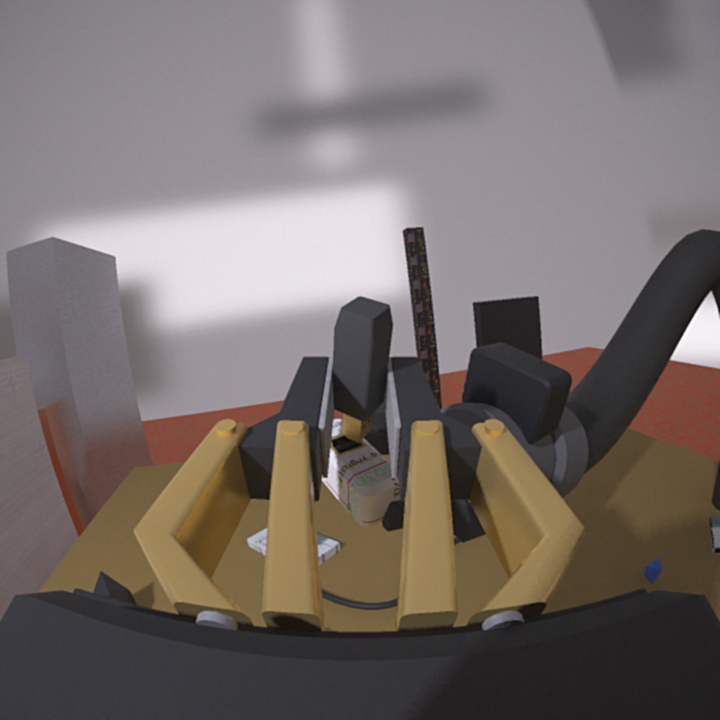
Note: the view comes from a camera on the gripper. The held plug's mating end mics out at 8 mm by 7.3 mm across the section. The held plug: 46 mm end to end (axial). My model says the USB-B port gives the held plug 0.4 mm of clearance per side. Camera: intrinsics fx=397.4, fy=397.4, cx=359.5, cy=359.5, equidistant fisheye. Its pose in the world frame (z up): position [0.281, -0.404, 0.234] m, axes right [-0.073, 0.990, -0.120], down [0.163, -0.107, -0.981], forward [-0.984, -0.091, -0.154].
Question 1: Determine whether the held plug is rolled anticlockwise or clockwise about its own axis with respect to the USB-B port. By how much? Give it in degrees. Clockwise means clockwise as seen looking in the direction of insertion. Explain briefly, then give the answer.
Across its tip, its midline runs from (346, 428) to (365, 436)
Matched to the USB-B port, that would run from (350, 425) to (361, 439)
So it's rolled about 28° anticlockwise
Final answer: Anticlockwise, 28°
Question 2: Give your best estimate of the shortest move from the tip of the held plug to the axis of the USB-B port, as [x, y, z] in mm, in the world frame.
[3.3, -3.3, -0.5]
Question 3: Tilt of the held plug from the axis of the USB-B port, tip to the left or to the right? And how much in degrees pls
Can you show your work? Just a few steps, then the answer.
Tip at (355, 432)
30 mm back along its center line: (361, 357)
If it were straight, that would be at (354, 350)
The difference has a component of 6.6 px to the right
At about 3.4 px/mm, that's 6.6 / 3.4 = 1.9 mm
Its tail end leans asin(1.9 / 30) = 4° that way, so its tip points to the left
Final answer: Left, 4°
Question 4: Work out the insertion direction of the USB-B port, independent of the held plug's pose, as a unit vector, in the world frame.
[-0.29, -0.13, -0.95]
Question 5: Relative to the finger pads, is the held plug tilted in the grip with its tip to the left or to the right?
Left
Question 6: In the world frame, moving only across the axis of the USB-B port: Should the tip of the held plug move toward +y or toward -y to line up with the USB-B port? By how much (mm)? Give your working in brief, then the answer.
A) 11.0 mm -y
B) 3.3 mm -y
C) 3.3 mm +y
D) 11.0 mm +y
Move to the right ≈ -3.6 mm, along [-0.10, 0.99, -0.11]
Move away from the viewer ≈ -3.1 mm, along [-0.95, -0.07, 0.30]
y: -3.6 × 0.99 + -3.1 × -0.07 = -3.3 mm
Final answer: B
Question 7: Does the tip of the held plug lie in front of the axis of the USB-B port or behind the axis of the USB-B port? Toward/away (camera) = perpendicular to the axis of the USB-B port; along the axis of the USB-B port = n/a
Behind
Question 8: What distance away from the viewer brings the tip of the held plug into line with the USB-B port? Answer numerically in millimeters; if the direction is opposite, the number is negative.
-3.1
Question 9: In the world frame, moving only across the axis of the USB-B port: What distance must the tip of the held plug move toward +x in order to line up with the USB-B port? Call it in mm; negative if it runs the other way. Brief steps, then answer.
Move to the right ≈ -3.6 mm, along [-0.10, 0.99, -0.11]
Move away from the viewer ≈ -3.1 mm, along [-0.95, -0.07, 0.30]
x: -3.6 × -0.1 + -3.1 × -0.95 = 3.3 mm
Final answer: 3.3
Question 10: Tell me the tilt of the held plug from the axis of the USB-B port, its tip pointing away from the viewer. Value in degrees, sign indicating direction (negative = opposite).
7
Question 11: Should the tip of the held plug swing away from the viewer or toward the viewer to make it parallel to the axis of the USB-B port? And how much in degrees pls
Toward, 7°
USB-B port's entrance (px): (345, 443)
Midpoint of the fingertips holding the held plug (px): (359, 379)
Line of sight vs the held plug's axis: 46°
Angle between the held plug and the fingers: 83°
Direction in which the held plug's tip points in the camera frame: [-0.06, 0.83, 0.55]
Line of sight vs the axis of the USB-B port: 52°
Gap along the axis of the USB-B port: 2.2 mm
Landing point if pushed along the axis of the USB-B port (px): (355, 437)
